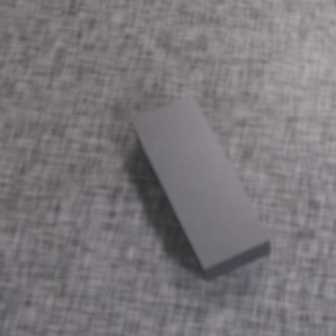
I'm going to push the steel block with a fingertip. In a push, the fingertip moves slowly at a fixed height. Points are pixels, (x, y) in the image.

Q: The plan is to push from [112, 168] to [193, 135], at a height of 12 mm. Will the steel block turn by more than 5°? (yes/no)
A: yes
